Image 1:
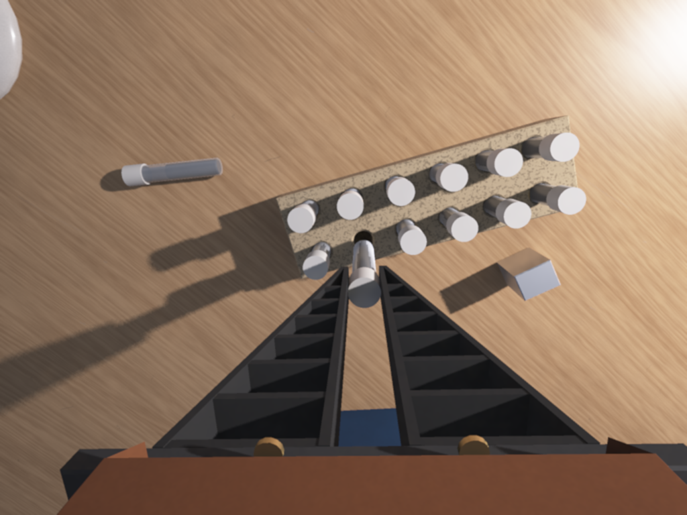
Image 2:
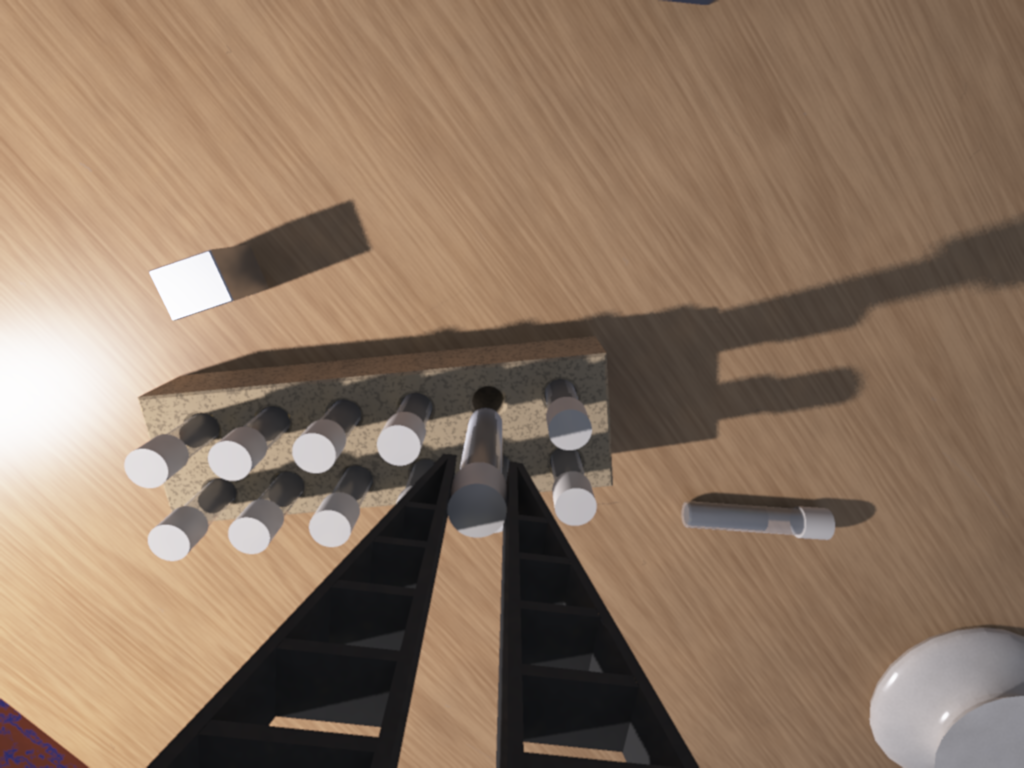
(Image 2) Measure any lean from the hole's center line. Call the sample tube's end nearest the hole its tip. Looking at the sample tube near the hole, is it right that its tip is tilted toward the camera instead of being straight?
No
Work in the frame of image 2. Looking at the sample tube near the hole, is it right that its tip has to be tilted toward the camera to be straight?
Yes
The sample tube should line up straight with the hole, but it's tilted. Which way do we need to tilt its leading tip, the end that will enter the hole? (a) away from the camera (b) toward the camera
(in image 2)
b
